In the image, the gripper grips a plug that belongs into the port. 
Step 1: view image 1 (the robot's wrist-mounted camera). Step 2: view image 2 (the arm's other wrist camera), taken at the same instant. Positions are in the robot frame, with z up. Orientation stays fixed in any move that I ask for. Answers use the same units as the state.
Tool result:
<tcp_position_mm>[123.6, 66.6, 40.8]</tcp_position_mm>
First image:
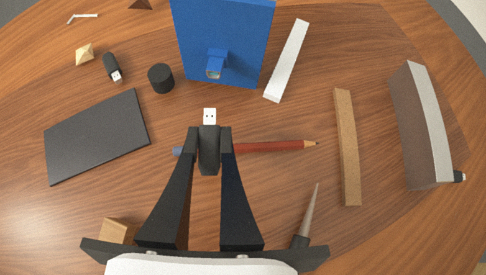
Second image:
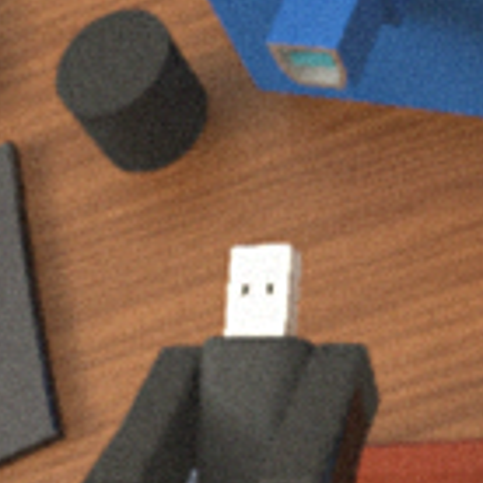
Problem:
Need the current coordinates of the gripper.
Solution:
[123.6, 66.6, 40.8]
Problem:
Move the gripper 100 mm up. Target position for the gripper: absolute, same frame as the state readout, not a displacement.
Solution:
[123.6, 66.6, 140.8]
